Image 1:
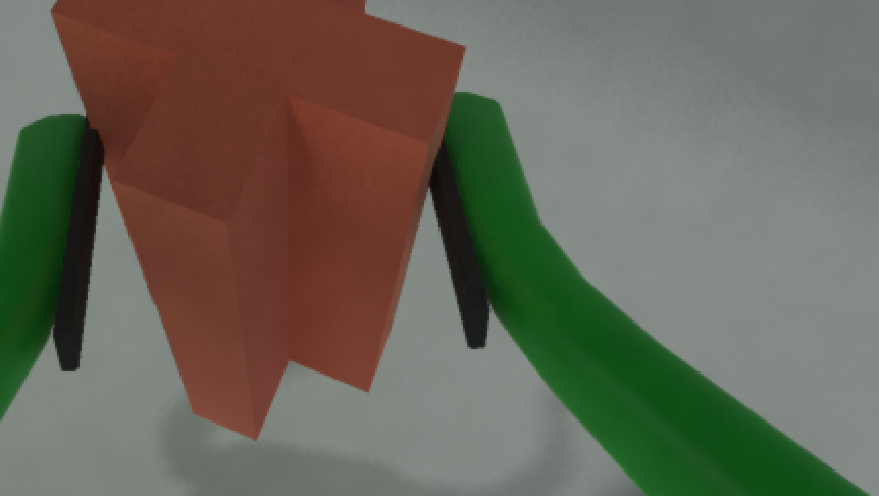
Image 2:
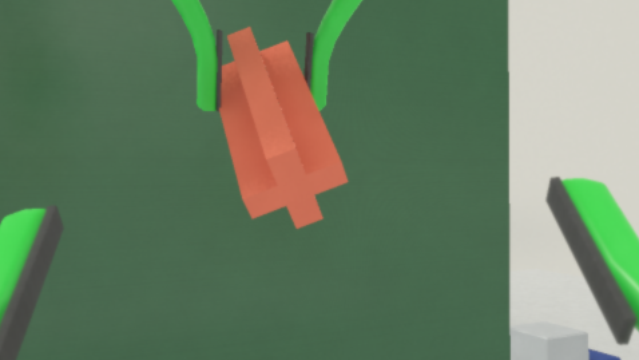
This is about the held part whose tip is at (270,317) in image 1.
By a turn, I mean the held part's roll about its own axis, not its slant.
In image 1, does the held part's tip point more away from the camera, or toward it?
Away
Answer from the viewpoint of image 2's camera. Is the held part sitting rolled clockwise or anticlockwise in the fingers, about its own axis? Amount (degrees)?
26° anticlockwise
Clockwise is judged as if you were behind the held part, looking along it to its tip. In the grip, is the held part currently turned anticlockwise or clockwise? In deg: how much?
26° clockwise
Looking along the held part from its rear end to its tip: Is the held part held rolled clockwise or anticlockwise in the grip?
Clockwise
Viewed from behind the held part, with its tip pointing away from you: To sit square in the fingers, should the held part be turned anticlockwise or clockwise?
Anticlockwise
